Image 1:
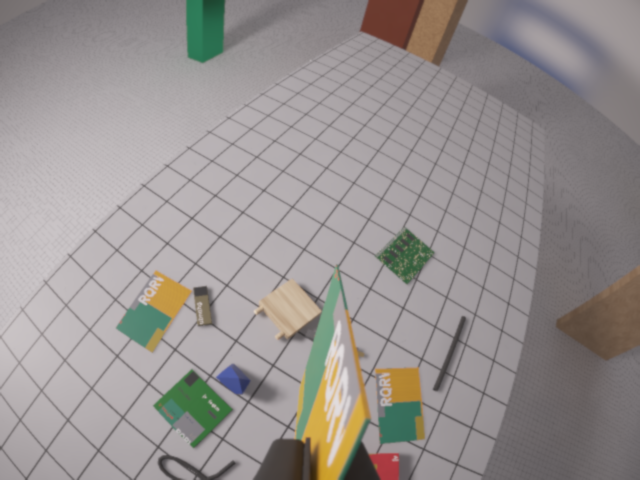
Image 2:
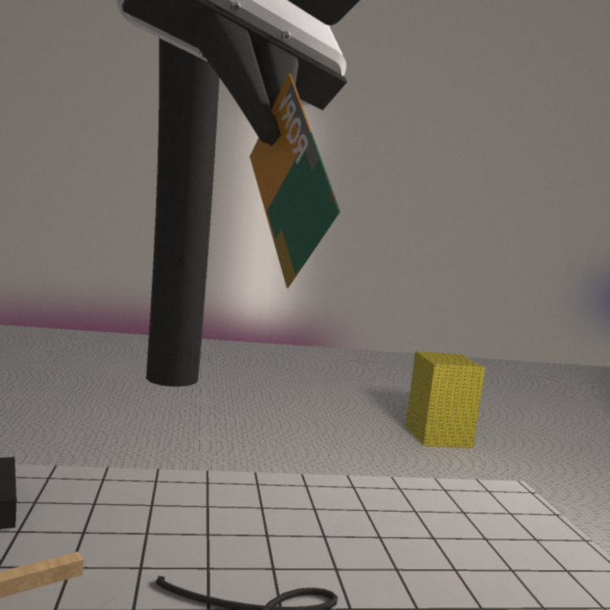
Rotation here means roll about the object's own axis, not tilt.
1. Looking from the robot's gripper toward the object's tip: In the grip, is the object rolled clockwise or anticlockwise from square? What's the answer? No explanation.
clockwise
